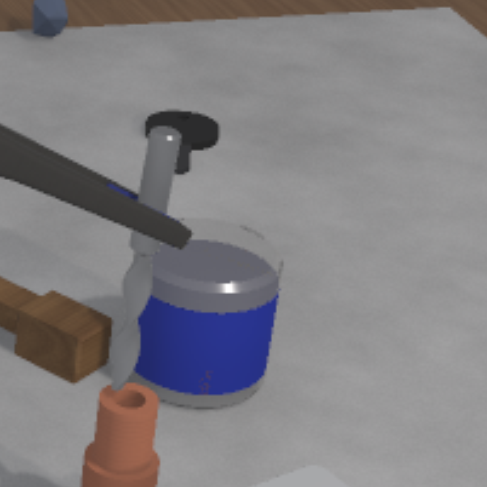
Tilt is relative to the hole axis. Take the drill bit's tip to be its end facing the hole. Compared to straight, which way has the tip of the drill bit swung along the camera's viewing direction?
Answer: Toward the camera
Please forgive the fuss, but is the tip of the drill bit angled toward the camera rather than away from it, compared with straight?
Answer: Yes
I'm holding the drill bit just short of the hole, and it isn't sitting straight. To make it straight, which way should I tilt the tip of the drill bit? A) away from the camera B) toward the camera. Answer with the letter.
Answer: A
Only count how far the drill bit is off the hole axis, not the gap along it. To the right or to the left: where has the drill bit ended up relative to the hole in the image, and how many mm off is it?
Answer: To the left, 3 mm
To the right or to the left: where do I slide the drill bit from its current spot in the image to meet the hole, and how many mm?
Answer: To the right, 3 mm
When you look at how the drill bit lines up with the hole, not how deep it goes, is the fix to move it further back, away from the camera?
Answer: No
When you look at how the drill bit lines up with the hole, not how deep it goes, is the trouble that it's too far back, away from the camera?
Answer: Yes
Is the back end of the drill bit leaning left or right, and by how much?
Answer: Right, 3°
